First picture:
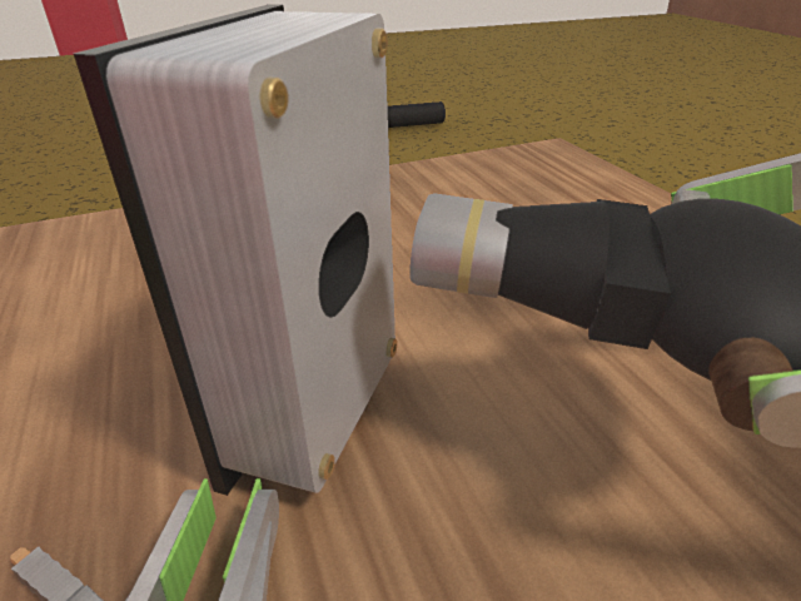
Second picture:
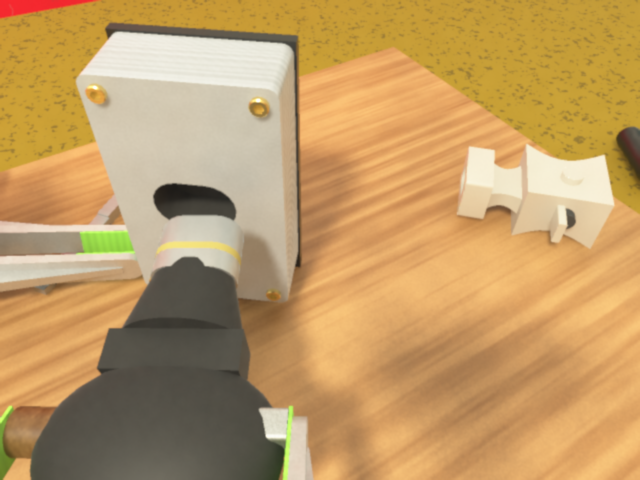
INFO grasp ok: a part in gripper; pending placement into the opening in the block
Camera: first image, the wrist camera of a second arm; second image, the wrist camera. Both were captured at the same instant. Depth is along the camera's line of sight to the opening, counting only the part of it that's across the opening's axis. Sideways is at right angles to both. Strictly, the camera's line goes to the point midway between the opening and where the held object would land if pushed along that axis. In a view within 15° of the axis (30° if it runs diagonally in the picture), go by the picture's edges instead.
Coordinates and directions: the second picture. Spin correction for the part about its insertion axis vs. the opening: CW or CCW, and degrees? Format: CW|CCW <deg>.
CW 2
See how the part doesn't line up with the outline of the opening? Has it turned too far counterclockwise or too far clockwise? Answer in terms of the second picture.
counterclockwise
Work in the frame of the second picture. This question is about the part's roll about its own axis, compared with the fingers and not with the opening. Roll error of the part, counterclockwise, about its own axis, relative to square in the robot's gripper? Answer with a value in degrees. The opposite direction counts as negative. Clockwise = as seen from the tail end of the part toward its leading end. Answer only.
1
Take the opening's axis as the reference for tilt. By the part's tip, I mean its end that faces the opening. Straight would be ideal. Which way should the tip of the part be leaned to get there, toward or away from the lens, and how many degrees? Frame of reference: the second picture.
Away from the lens, 2°
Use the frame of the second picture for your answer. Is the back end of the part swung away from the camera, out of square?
Yes
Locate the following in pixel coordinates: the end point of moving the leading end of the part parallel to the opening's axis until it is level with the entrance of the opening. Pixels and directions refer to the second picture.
(216, 198)
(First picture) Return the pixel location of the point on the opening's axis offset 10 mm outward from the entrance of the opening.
(388, 269)
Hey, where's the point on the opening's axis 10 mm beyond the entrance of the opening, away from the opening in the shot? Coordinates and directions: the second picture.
(185, 228)
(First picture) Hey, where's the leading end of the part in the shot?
(421, 237)
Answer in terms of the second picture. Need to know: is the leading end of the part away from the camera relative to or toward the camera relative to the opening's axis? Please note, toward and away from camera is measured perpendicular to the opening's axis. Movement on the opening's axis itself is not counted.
Toward
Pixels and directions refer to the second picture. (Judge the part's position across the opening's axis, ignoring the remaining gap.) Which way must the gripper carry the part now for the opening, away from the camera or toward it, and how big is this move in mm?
Away from the camera, 7 mm.
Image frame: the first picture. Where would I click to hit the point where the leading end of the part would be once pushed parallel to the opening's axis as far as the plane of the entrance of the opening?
(358, 229)
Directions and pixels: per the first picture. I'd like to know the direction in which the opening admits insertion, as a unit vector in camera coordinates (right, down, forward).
[-0.95, -0.16, 0.27]
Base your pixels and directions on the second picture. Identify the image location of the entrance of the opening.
(194, 206)
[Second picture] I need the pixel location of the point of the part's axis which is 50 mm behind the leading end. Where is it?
(172, 388)
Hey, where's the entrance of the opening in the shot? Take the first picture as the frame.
(346, 263)
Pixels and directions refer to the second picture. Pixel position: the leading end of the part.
(204, 231)
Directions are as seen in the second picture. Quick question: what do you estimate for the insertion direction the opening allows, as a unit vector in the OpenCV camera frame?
[0.14, -0.72, 0.68]
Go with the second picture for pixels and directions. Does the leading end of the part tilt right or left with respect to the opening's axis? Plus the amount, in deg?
Left, 7 degrees
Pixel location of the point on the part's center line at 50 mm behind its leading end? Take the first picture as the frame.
(656, 273)
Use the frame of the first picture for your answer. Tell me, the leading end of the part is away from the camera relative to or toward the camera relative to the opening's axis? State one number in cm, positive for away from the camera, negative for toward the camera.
0.5
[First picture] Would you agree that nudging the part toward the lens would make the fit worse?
No
